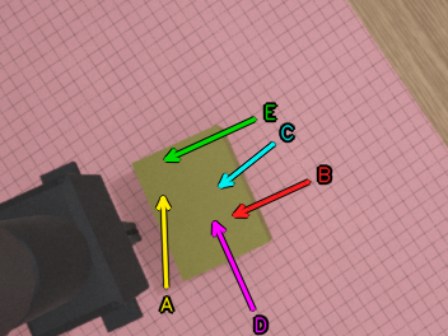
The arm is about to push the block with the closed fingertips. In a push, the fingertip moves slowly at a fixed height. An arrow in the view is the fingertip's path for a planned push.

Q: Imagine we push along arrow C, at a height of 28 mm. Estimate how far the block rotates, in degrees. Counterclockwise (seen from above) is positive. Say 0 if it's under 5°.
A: 0
